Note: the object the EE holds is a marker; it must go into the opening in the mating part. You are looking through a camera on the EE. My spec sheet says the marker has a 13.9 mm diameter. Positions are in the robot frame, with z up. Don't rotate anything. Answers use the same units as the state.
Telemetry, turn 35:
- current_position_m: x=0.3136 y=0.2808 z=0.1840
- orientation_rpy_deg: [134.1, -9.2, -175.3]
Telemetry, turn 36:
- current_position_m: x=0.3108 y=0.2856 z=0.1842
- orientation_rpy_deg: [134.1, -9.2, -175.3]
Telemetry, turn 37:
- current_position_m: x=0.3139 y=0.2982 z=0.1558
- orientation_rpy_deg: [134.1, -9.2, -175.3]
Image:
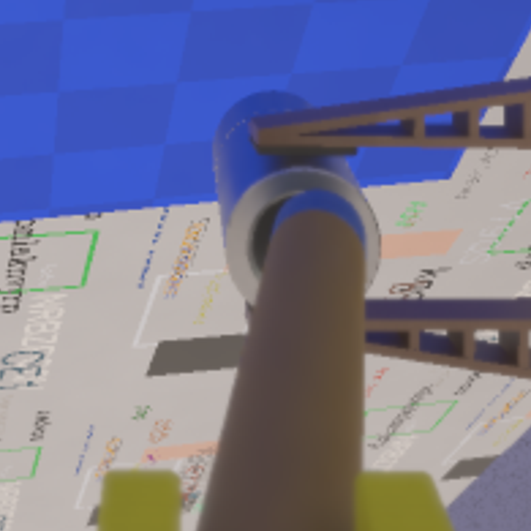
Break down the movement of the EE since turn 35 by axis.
x=0.0003 y=0.0174 z=-0.0282

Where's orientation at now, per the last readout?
[134.1, -9.2, -175.3]

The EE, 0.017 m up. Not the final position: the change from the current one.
x=0.0000 y=0.0000 z=0.0170
